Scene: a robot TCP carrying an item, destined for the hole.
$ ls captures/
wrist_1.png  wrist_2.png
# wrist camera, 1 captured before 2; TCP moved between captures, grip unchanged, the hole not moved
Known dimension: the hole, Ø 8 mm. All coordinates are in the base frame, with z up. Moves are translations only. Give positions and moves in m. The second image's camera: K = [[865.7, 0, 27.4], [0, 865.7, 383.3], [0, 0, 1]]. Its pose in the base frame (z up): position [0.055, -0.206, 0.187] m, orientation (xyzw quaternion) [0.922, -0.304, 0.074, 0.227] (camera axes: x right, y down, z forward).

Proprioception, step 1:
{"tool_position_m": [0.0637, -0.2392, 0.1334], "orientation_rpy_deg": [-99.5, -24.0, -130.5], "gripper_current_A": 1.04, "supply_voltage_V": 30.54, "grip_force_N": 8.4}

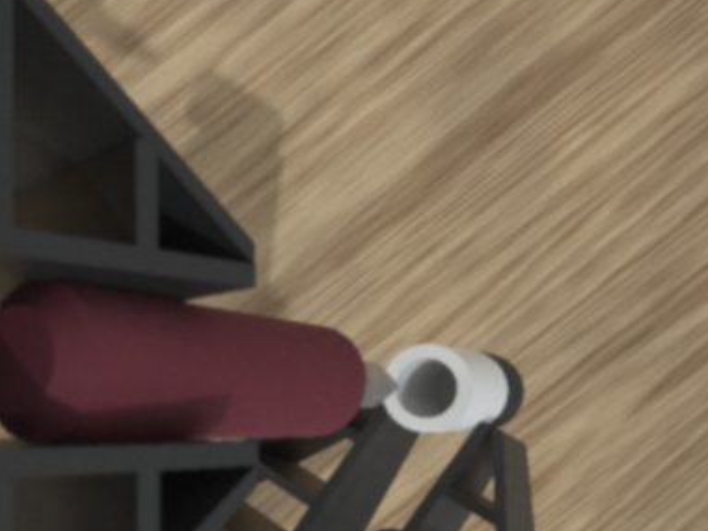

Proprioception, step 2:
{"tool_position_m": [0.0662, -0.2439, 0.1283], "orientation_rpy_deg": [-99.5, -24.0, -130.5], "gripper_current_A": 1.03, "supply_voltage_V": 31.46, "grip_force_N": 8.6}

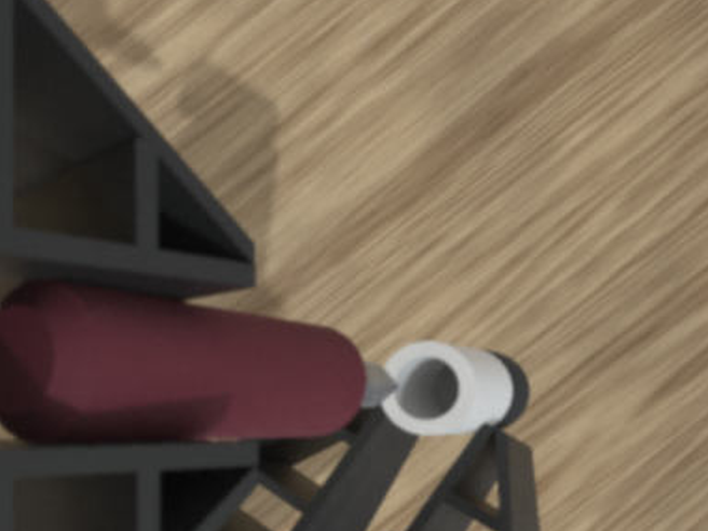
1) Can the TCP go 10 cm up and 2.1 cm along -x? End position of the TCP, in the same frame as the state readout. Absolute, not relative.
[0.0452, -0.2439, 0.2283]
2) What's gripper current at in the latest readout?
1.03 A
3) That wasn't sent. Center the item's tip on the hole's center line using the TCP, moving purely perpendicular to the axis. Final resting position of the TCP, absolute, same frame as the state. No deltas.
[0.0664, -0.2439, 0.1285]
